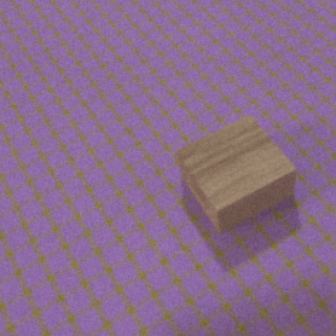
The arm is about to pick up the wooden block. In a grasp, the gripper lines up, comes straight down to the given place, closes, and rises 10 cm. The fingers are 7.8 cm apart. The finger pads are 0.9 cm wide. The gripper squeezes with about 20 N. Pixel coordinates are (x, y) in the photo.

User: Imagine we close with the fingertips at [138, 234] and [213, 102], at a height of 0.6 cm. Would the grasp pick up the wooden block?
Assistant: No
